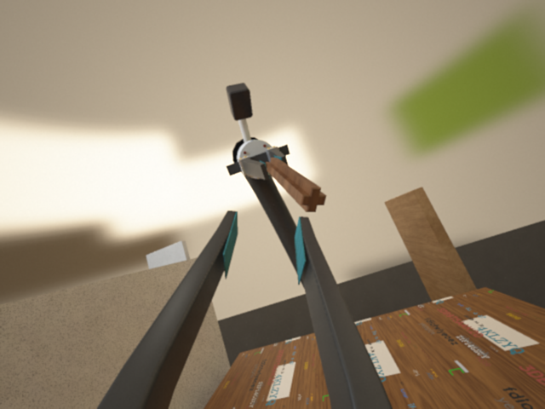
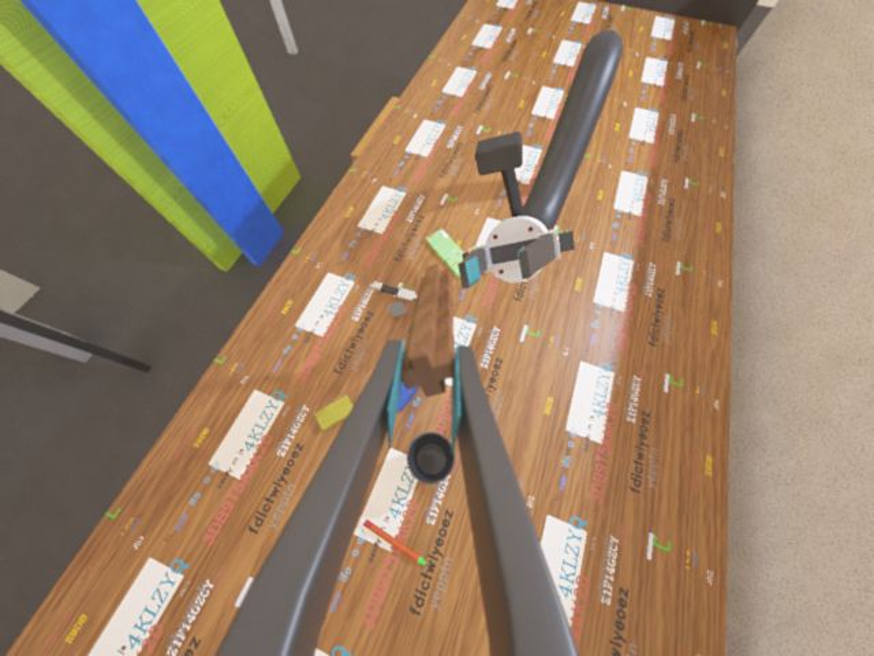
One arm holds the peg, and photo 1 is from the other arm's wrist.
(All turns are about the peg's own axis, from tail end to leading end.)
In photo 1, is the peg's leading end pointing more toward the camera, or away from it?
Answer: Toward
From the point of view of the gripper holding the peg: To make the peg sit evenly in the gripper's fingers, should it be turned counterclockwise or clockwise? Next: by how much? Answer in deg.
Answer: 24° clockwise
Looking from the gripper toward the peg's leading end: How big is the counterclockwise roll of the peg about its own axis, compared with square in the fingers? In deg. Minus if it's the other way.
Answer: 24
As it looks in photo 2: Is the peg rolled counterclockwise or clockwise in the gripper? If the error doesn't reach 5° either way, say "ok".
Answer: Counterclockwise
